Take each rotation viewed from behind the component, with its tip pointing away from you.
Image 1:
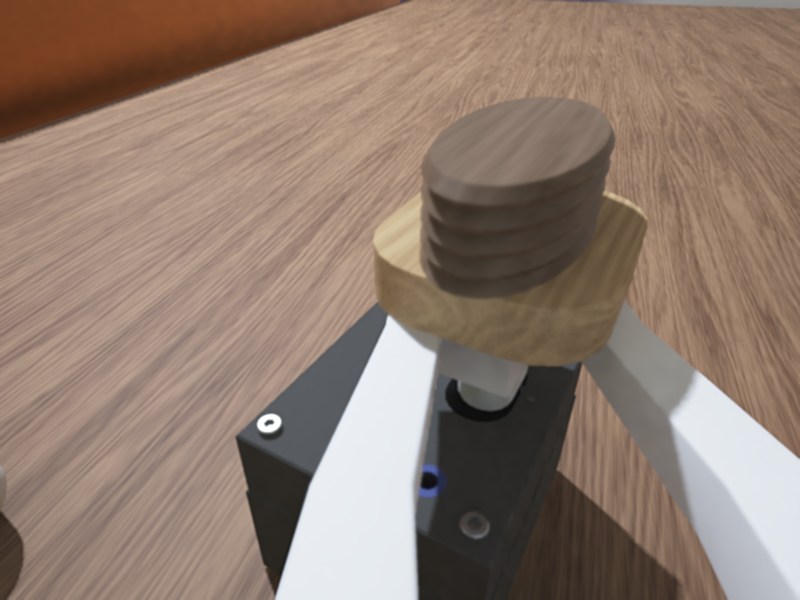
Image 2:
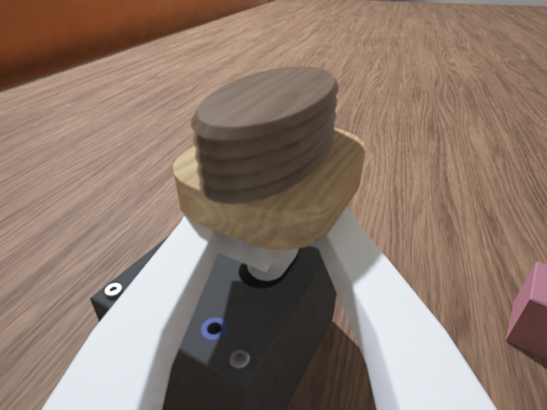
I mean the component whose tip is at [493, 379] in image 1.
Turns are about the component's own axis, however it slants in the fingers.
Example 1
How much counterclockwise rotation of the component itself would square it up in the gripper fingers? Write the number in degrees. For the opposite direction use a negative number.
30
